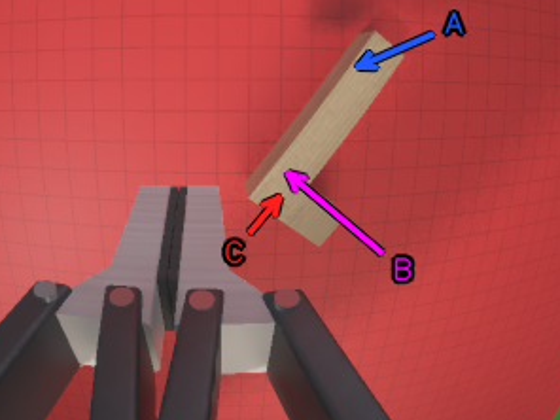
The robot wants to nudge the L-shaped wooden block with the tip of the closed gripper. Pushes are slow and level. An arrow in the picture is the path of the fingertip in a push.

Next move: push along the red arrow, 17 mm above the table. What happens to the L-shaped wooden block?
It slides along with almost no turn.
